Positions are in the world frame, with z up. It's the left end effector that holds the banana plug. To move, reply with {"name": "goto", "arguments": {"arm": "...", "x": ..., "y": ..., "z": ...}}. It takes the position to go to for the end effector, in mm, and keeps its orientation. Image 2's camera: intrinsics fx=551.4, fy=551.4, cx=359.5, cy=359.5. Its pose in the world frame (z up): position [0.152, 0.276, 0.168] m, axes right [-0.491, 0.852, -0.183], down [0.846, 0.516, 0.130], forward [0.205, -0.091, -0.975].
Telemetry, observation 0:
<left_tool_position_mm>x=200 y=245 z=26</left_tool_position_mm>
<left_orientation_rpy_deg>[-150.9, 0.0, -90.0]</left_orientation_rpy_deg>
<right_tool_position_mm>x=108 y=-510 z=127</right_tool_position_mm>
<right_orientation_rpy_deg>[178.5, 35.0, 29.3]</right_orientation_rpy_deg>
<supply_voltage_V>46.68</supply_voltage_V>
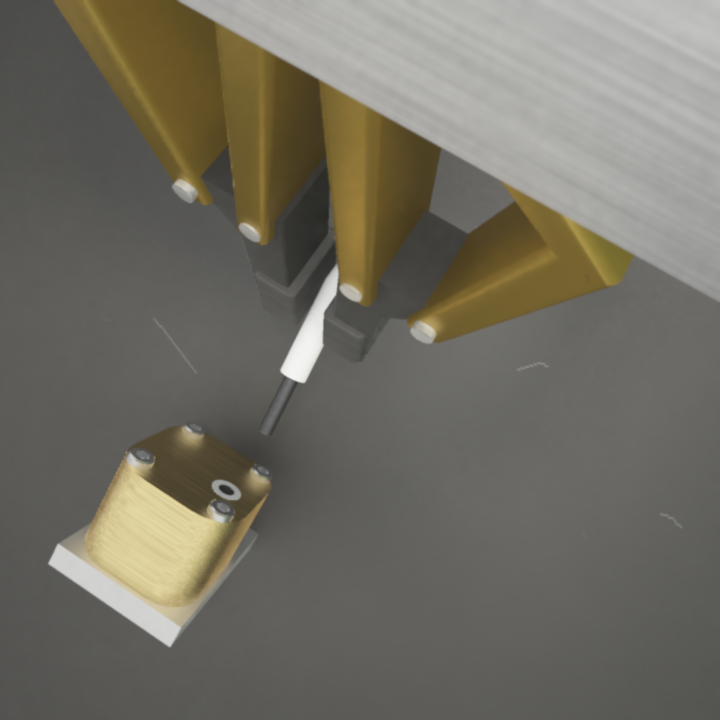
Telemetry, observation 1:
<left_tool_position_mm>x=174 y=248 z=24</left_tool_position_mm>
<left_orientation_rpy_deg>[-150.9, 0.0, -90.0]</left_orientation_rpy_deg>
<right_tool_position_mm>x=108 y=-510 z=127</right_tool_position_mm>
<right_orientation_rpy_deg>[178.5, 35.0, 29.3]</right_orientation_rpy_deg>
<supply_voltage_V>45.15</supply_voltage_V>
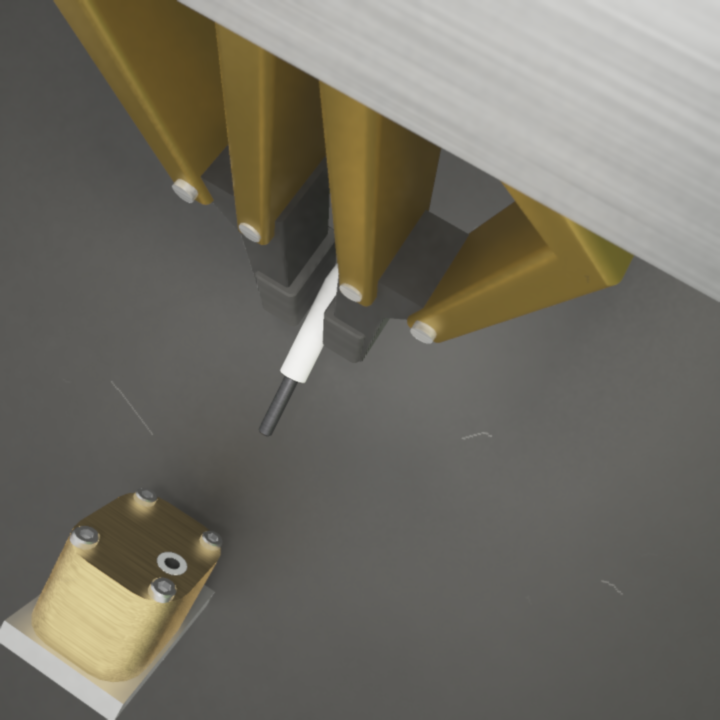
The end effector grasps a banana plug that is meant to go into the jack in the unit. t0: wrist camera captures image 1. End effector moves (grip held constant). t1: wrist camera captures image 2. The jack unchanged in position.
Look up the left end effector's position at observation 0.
x=200 y=245 z=26

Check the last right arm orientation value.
[178.5, 35.0, 29.3]

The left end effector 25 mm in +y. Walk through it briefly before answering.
Now at x=174 y=248 z=24
Move by x=0 y=25 z=0
x: 174 + 0 = 174
y: 248 + 25 = 273
z: 24 + 0 = 24
Final answer: {"name": "goto", "arguments": {"arm": "left", "x": 174, "y": 273, "z": 24}}
